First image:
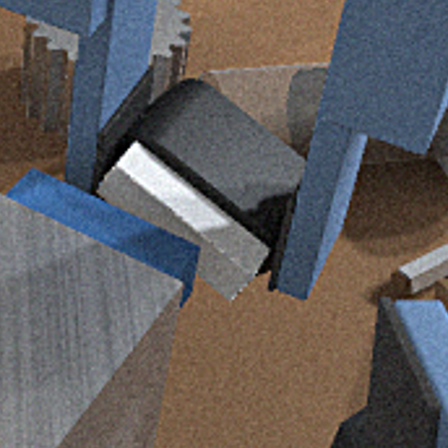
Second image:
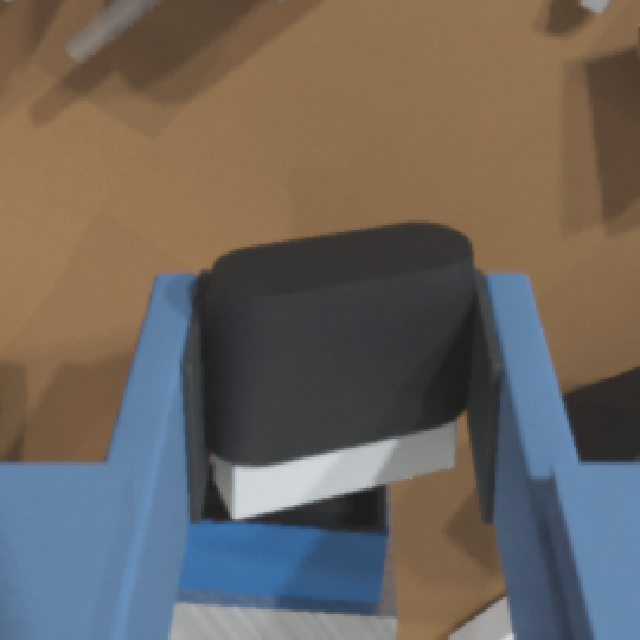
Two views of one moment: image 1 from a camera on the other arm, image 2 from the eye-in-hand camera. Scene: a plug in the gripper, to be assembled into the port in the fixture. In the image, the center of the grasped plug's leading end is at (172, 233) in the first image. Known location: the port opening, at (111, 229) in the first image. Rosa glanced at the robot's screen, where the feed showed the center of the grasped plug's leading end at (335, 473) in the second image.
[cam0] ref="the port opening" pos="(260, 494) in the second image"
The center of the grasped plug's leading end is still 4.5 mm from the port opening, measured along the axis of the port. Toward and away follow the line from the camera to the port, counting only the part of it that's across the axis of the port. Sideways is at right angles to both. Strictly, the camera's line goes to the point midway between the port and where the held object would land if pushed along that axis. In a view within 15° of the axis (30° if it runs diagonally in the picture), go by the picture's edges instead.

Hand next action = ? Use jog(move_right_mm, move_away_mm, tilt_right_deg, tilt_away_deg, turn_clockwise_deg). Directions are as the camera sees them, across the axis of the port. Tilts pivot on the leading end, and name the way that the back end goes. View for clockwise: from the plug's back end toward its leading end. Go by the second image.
jog(-8.6, 0.3, 3, -2, 22)
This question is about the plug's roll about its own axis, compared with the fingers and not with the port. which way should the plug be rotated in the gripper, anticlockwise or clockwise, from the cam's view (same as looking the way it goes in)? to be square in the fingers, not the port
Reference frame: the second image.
clockwise
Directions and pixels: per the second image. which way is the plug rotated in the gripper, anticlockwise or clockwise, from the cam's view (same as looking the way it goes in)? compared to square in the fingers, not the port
anticlockwise
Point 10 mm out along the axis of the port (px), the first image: (141, 195)
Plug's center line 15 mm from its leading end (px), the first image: (210, 183)
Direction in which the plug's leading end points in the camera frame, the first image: [-0.49, 0.47, -0.73]
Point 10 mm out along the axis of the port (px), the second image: (266, 426)
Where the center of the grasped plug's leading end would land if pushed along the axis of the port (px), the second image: (332, 503)
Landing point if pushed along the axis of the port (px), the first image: (159, 250)
